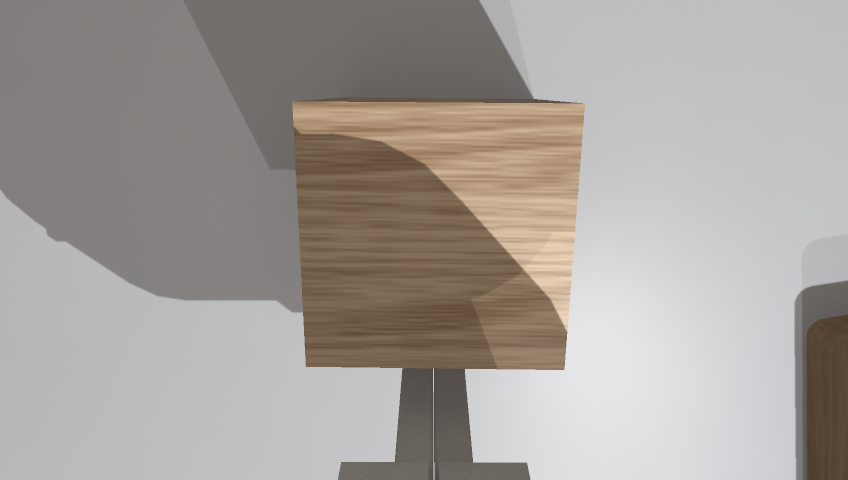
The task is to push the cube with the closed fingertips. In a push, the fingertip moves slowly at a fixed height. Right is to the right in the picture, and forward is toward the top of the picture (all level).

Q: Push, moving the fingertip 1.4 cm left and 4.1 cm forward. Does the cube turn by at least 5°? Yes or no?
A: Yes

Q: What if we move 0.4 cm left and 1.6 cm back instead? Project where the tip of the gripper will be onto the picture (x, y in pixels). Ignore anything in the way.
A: [421, 405]
